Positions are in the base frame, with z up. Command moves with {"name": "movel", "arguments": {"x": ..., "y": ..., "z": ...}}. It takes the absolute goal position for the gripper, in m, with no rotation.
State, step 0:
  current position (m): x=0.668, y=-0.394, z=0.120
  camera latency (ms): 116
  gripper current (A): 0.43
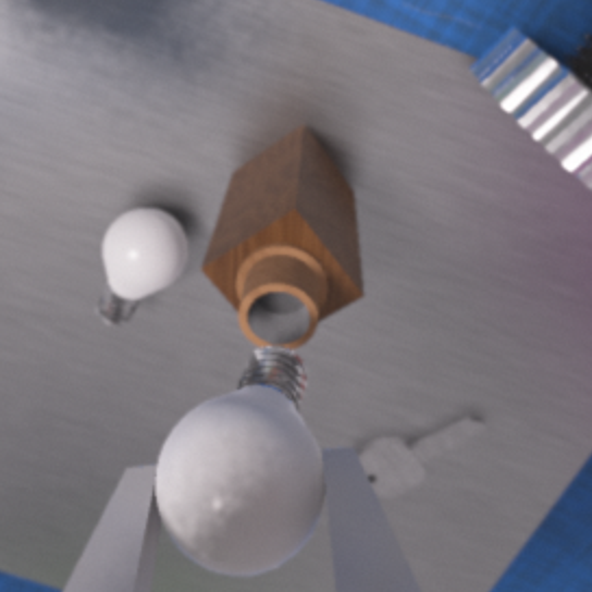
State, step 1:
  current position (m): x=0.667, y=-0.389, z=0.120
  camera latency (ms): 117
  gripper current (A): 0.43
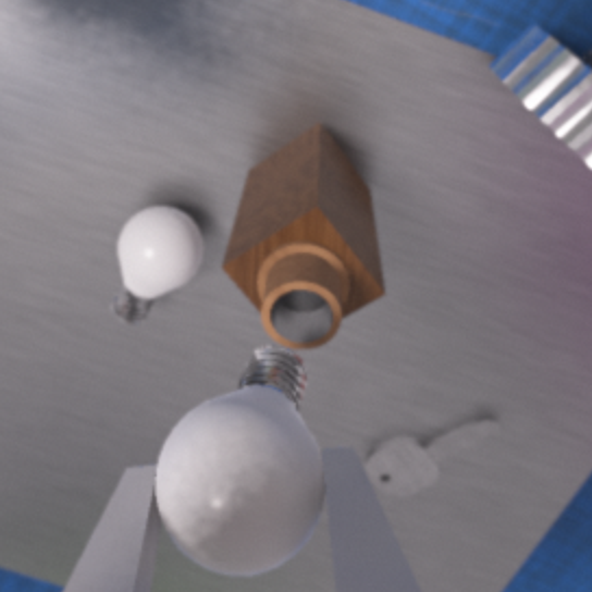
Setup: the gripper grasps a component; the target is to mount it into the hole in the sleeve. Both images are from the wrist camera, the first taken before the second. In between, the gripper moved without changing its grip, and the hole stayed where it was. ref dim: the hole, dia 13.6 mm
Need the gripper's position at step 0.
x=0.668, y=-0.394, z=0.120
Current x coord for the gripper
0.667
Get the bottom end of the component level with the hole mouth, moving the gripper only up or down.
{"name": "movel", "arguments": {"x": 0.667, "y": -0.389, "z": 0.101}}
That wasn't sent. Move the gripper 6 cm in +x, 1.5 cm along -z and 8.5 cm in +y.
{"name": "movel", "arguments": {"x": 0.727, "y": -0.304, "z": 0.105}}
